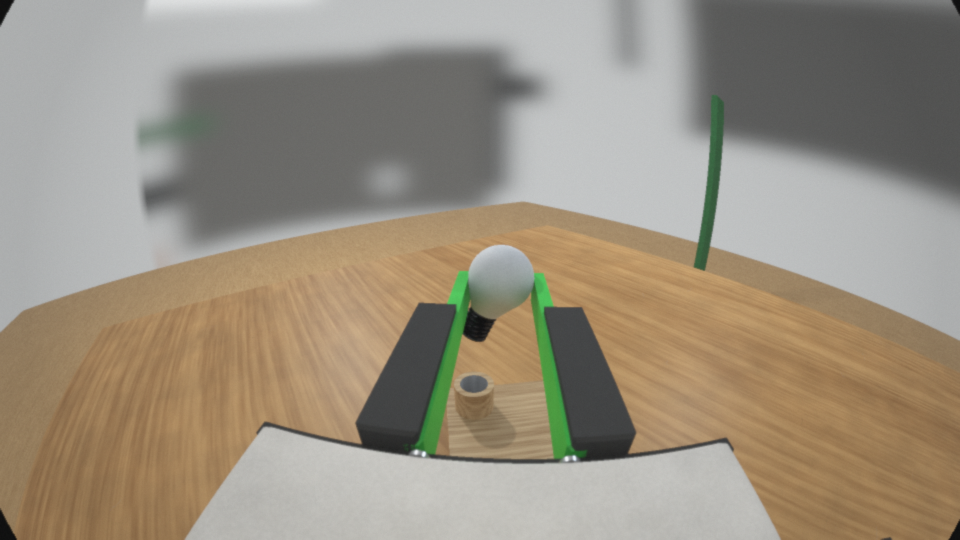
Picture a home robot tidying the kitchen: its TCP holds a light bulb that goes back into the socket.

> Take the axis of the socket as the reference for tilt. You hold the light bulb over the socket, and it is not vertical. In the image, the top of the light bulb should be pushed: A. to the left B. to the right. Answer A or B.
A
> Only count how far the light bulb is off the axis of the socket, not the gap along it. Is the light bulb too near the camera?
No
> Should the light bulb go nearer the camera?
Yes
